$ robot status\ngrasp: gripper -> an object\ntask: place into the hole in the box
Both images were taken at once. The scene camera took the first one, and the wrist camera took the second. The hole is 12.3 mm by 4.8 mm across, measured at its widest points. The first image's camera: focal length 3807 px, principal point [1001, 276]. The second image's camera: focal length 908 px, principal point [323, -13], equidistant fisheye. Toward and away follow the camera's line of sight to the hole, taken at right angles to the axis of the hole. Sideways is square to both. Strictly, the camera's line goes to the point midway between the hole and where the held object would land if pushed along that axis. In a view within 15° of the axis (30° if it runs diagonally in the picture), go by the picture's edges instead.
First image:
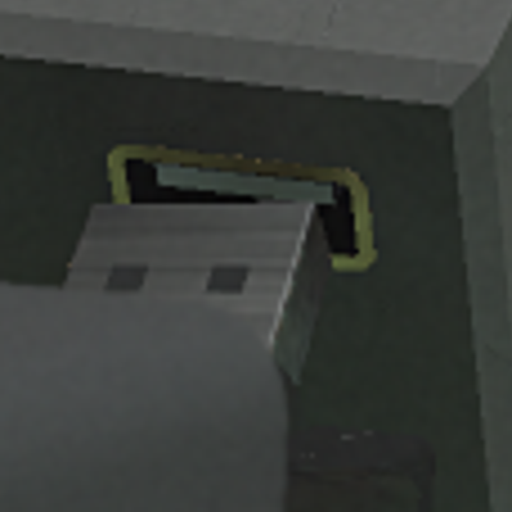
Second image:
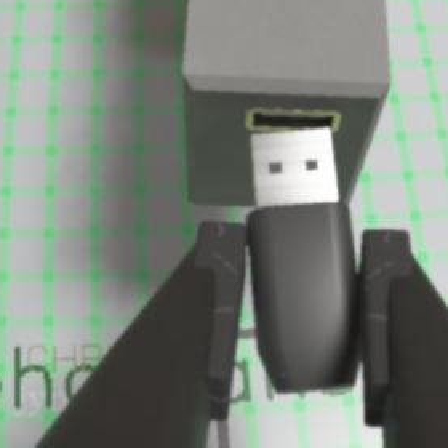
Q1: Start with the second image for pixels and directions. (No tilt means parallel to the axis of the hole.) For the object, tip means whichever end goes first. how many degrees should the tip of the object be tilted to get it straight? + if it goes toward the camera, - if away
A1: -7.2°
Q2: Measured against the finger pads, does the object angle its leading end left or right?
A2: left
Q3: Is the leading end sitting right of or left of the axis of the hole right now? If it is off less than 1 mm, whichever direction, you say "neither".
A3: neither
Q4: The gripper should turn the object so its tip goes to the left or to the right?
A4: So the tip goes to the right.
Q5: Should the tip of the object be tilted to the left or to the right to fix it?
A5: The tip should be tilted to the right.
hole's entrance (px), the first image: [241, 207]
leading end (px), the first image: [213, 231]
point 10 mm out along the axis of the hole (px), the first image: [175, 326]
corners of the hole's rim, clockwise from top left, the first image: [122, 156], [350, 183], [359, 258], [135, 231]
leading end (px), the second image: [290, 135]
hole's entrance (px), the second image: [293, 121]
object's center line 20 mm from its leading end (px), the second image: [302, 265]
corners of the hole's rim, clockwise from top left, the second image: [253, 111], [335, 114], [331, 129], [251, 126]
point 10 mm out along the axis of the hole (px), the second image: [293, 180]
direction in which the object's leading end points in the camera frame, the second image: [-0.10, -0.86, 0.49]
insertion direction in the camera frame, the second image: [-0.02, -0.80, 0.60]
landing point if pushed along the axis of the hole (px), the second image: [290, 119]
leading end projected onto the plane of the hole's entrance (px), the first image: [231, 199]
